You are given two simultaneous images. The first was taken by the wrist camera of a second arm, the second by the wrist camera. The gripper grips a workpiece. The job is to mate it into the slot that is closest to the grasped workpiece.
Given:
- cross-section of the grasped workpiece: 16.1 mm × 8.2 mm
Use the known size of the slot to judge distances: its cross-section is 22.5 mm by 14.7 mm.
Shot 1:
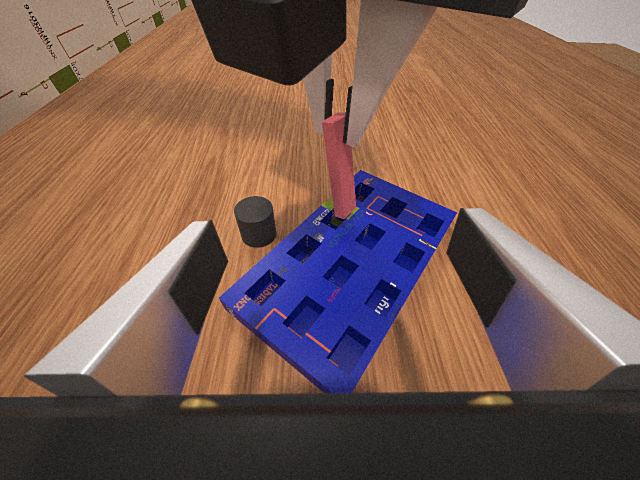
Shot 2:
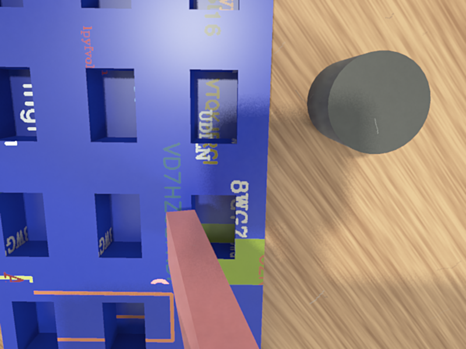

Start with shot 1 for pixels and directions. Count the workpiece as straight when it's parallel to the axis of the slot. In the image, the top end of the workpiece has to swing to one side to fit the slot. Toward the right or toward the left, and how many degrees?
Toward the right, 12°
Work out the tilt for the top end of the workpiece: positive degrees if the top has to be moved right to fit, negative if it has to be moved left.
+12°
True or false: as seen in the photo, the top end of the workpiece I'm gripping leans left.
True
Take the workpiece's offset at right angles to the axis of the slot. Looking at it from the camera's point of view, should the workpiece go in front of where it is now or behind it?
behind
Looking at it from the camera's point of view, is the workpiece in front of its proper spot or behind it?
front
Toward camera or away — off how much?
6.1 mm toward the camera.
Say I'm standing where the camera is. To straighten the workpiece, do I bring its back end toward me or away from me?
Toward
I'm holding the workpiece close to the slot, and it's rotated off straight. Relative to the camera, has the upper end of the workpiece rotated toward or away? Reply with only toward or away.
away
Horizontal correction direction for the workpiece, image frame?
left
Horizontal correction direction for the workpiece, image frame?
left
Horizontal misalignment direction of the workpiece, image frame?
right
